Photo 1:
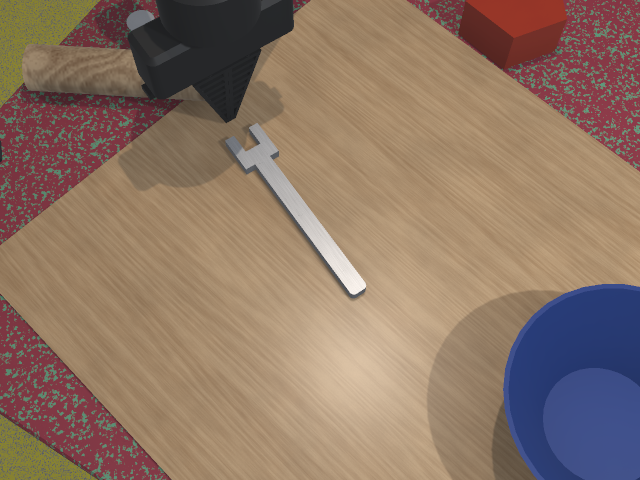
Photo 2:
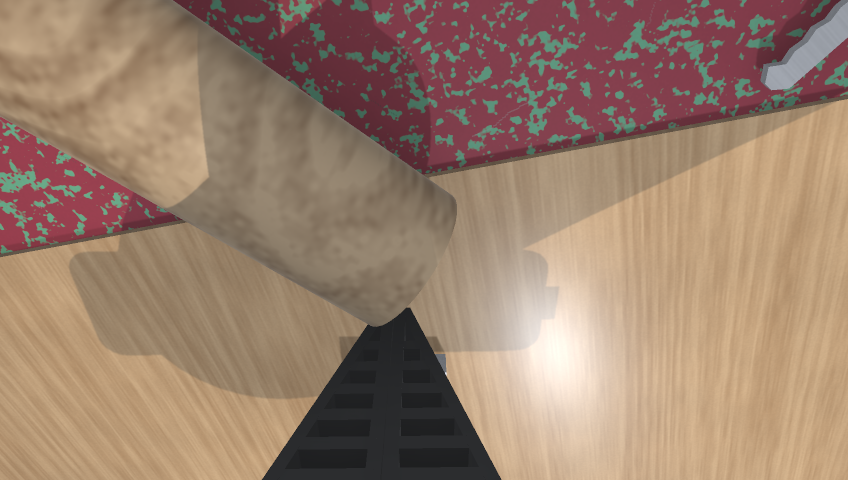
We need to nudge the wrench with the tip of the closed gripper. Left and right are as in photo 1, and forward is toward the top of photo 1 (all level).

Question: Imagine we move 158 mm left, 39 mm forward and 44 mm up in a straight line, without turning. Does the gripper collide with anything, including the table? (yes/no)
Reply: yes
